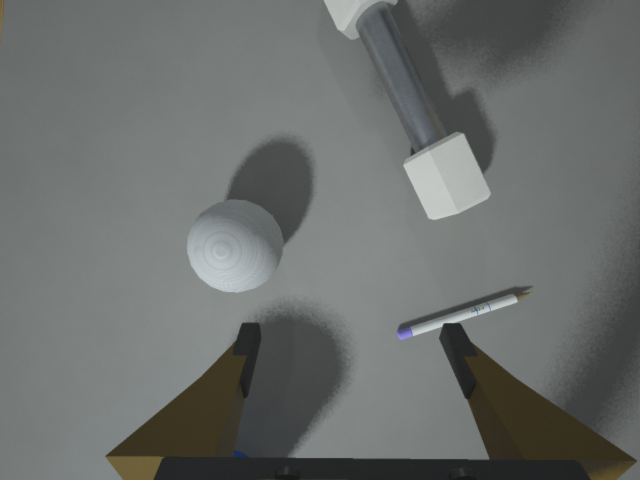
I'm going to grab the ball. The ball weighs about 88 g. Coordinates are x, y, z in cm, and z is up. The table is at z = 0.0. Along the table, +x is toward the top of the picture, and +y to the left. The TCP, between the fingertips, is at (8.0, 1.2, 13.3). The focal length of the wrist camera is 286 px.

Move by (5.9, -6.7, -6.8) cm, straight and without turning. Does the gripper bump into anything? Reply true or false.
false

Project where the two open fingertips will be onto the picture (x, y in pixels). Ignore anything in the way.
(398, 185) and (512, 185)

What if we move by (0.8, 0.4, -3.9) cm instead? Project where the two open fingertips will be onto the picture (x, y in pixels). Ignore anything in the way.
(269, 283) and (401, 284)

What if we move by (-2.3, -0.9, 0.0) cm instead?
(286, 388) and (463, 389)

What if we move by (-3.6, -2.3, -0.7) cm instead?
(323, 409) and (487, 410)

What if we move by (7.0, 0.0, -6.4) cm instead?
(283, 165) and (399, 165)

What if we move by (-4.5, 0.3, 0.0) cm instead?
(255, 444) and (428, 446)

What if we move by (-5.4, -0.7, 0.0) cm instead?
(281, 465) and (454, 466)

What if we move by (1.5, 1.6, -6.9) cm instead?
(258, 260) and (367, 260)

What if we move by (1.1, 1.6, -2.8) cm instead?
(238, 281) and (380, 282)
